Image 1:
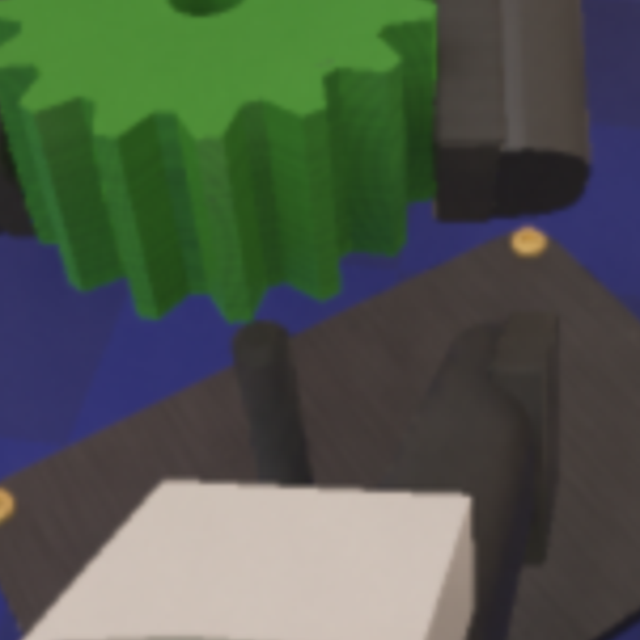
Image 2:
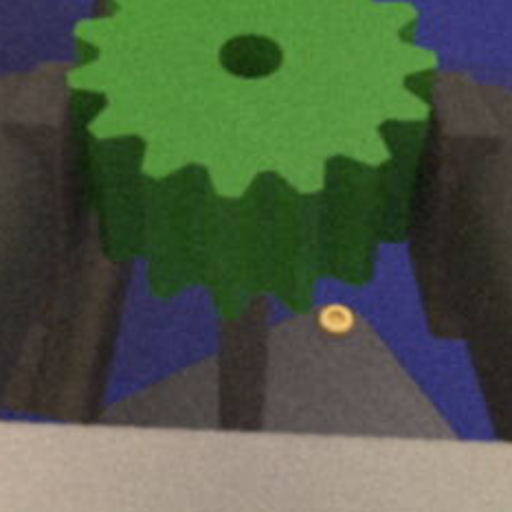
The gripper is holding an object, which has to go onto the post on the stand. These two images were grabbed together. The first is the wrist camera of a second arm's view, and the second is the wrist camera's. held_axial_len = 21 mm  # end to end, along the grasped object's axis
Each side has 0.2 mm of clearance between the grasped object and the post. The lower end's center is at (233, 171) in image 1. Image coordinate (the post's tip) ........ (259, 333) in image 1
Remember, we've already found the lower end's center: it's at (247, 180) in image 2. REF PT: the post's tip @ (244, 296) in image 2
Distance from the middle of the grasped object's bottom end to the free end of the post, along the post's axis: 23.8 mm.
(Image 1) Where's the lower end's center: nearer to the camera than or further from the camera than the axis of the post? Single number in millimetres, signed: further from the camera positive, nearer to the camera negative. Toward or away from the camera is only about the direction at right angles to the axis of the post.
+0.1
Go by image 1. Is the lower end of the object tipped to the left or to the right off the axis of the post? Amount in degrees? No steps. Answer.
0°
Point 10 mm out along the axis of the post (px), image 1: (248, 270)
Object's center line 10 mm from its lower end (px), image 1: (221, 90)
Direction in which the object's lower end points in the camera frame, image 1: [-0.06, 0.67, 0.74]
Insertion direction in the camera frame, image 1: [-0.06, 0.67, 0.74]
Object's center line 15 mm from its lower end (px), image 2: (249, 93)
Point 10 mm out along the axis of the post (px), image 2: (246, 250)
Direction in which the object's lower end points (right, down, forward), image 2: [0.03, 0.70, 0.71]
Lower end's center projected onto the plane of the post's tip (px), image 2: (244, 297)
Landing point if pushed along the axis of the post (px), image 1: (259, 333)
